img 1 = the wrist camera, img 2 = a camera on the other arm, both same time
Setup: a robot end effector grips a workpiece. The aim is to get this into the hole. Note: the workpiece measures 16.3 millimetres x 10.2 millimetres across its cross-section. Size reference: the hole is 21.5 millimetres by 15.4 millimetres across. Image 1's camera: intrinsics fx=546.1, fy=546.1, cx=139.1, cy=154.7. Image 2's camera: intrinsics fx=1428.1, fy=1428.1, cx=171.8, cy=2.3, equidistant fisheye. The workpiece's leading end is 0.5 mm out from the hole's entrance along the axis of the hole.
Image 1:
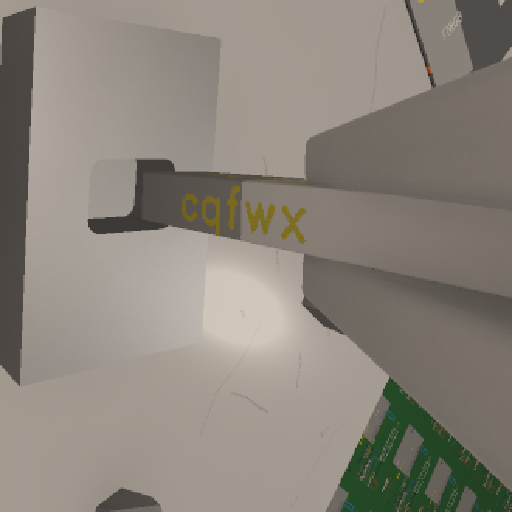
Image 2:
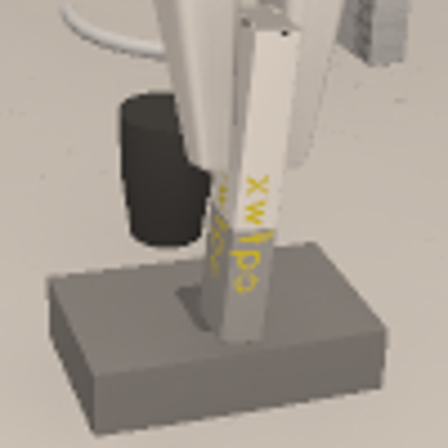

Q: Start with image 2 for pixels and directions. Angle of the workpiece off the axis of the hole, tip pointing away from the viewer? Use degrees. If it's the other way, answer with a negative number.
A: -1
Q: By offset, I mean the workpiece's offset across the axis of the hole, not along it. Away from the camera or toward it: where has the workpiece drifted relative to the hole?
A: Toward it
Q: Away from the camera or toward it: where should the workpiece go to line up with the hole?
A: Away from it
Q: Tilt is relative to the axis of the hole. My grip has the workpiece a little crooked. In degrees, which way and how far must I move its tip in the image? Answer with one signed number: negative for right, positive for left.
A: -3°
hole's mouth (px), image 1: [133, 195]
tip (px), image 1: [172, 194]
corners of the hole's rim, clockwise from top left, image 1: [91, 158], [176, 159], [172, 228], [87, 235]
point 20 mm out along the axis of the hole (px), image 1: [195, 212]
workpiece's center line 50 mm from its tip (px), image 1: [385, 223]
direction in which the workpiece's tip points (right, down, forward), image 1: [-0.57, -0.02, 0.82]
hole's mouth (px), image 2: [216, 305]
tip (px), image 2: [229, 324]
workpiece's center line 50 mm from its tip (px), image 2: [253, 128]
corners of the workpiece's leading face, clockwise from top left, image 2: [198, 309], [238, 305], [262, 340], [220, 344]
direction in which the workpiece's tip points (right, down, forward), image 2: [-0.09, 0.95, 0.30]
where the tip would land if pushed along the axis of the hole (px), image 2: [229, 326]
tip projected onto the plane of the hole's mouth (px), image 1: [170, 194]
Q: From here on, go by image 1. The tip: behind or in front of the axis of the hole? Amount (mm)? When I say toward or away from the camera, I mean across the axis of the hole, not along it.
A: behind, 9.6 mm
